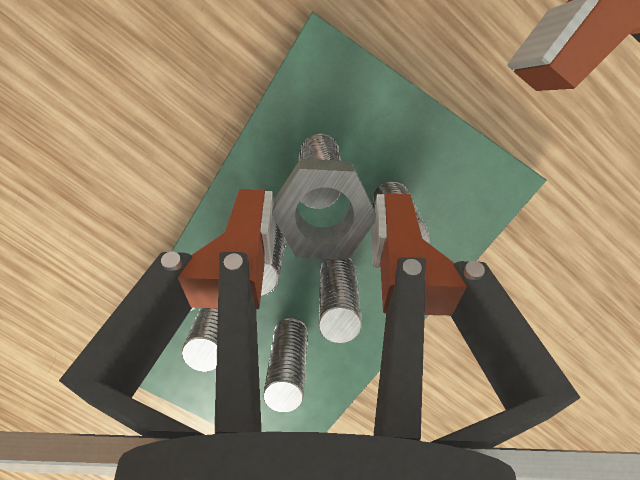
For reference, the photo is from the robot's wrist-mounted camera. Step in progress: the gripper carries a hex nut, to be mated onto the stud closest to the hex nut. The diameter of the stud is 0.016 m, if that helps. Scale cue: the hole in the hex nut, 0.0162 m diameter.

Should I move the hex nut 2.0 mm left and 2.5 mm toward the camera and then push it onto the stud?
No. Tilt the hex nut's rear end 2° left and 2° away from the camera, pivoting on its leading end. Then make that move, and slide it straight on.

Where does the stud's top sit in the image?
(317, 186)

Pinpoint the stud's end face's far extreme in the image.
(316, 207)

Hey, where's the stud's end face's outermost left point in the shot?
(294, 184)

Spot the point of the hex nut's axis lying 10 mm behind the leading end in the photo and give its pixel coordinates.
(324, 212)

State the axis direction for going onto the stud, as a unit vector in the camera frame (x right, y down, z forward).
[0.02, -0.40, 0.92]

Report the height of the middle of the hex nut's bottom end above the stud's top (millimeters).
7.5 mm

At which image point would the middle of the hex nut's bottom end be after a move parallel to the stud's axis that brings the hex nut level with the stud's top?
(323, 194)
